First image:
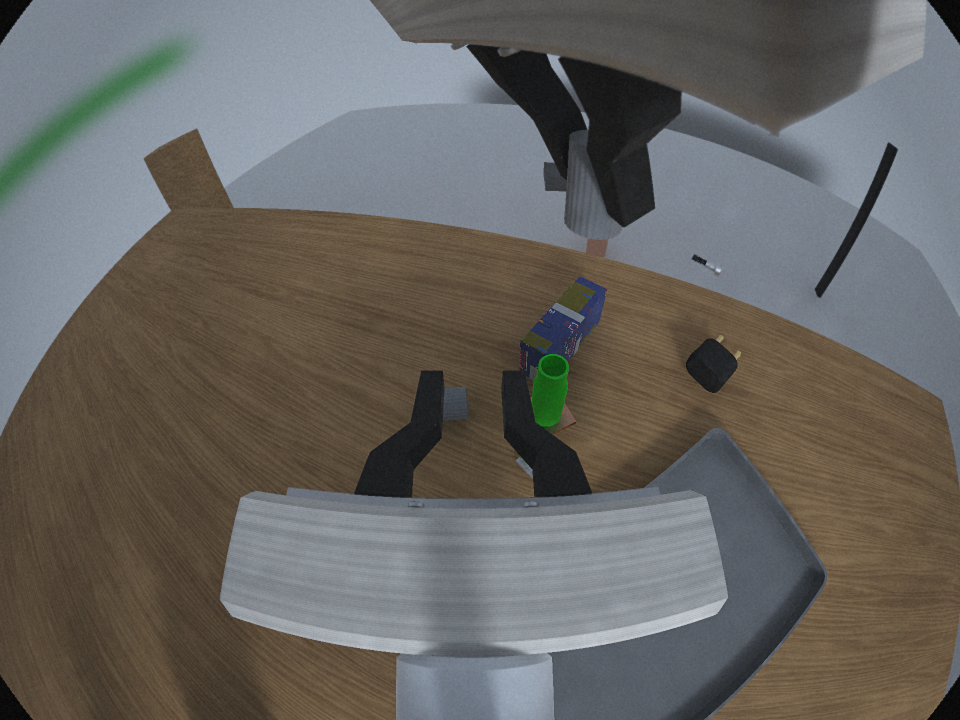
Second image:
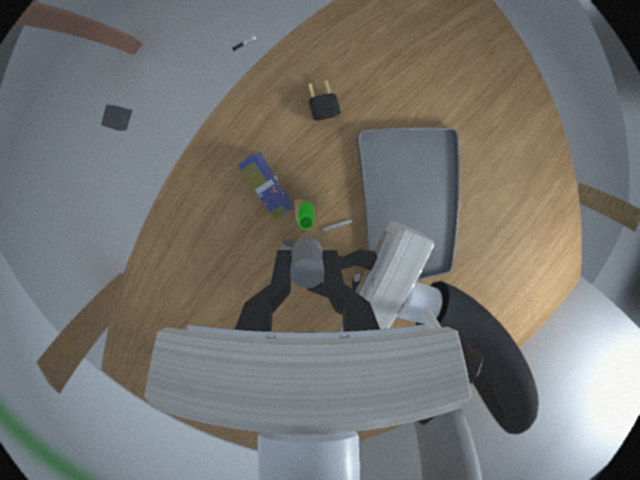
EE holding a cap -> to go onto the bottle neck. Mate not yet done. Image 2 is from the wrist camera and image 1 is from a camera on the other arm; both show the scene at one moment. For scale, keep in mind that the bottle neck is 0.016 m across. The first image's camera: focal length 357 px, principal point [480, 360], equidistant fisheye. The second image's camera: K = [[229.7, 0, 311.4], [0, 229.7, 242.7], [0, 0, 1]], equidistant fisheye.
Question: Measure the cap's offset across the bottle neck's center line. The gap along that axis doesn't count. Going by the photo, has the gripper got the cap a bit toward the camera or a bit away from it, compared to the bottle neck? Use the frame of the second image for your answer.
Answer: A bit toward the camera, 7.9 mm.
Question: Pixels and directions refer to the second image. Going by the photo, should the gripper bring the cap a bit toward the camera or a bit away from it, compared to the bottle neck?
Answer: A bit away from the camera, 7.9 mm.
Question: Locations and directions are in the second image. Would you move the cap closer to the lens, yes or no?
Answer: No
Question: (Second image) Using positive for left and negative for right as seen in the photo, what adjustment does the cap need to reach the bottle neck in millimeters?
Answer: +1.5 mm
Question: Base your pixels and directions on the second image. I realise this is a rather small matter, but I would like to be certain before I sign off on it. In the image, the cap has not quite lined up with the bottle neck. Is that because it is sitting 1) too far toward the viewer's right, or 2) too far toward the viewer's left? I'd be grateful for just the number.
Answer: 1
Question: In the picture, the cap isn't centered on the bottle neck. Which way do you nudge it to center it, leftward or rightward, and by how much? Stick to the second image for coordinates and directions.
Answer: Leftward, 1.5 mm
